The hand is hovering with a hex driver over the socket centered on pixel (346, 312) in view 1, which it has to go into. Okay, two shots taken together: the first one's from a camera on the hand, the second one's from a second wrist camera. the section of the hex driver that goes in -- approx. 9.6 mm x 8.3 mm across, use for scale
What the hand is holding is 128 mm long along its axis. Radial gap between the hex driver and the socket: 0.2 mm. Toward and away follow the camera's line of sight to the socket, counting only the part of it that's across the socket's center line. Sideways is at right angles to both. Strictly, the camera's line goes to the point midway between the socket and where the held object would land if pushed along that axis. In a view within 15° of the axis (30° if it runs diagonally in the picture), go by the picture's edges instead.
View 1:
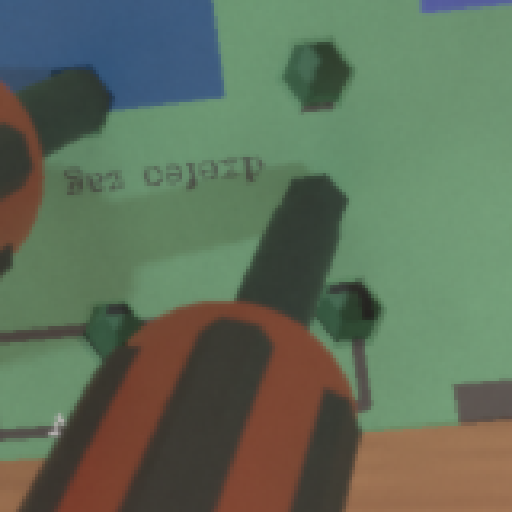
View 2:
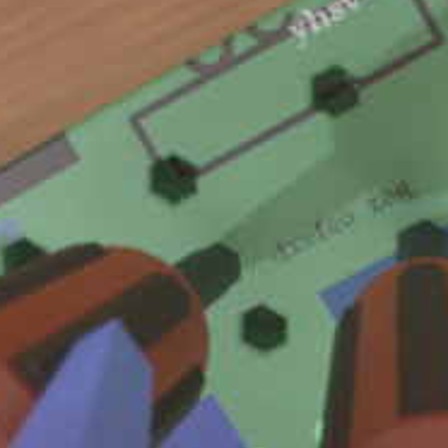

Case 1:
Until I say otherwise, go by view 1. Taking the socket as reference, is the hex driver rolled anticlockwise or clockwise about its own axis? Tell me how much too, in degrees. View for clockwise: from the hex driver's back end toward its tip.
3 degrees anticlockwise

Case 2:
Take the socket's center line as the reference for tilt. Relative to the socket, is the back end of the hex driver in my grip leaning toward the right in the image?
Yes

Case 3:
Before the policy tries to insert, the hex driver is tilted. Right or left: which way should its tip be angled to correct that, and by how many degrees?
Right, 2 degrees

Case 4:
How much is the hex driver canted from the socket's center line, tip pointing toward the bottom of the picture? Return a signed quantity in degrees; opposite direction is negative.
-9

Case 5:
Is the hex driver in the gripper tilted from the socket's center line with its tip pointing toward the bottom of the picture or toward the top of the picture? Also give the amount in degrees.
9 degrees up

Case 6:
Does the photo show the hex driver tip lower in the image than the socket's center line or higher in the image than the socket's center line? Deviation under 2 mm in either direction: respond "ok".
higher

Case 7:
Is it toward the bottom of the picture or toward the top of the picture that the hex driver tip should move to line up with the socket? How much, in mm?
17 mm down
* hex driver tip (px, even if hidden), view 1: [315, 203]
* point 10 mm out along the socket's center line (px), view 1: [335, 331]
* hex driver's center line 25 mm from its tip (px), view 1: [287, 272]
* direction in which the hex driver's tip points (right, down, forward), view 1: [-0.06, -0.37, 0.93]
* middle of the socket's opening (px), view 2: [173, 180]
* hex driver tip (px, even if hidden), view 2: [219, 265]
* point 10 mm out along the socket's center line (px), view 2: [164, 192]
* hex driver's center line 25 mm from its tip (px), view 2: [186, 289]
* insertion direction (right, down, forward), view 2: [0.00, -0.16, 0.99]
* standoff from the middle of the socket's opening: 7 mm
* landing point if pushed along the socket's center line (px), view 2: [223, 255]
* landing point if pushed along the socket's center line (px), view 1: [324, 193]

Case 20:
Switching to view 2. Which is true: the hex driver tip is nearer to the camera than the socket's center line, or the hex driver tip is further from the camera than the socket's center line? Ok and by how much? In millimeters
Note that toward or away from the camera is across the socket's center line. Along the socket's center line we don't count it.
8 mm further
